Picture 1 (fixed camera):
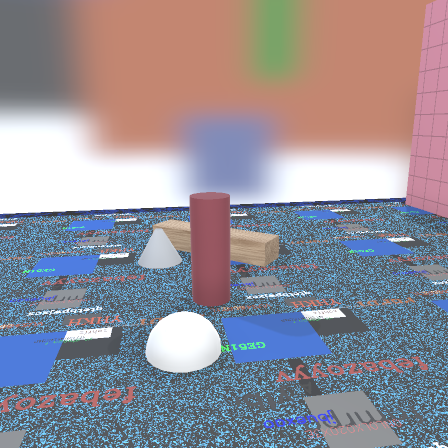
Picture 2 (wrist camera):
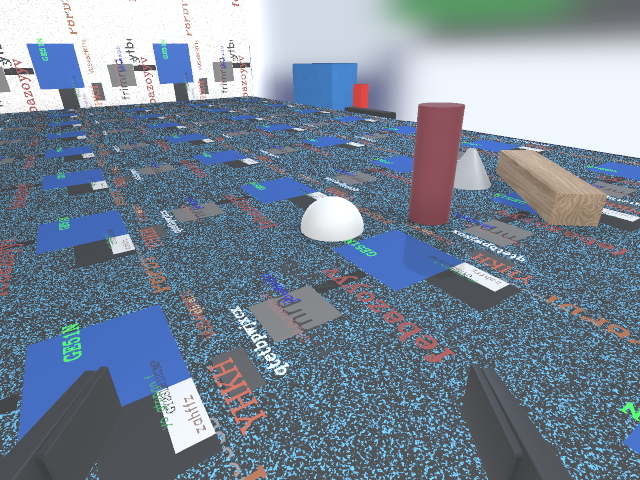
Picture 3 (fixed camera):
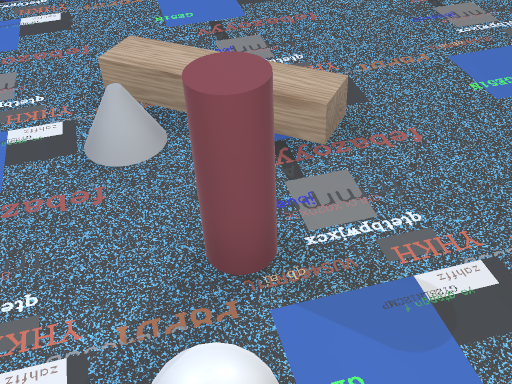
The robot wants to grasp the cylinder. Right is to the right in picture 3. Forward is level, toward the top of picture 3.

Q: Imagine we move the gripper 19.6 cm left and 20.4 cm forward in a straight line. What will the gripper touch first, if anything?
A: Nothing
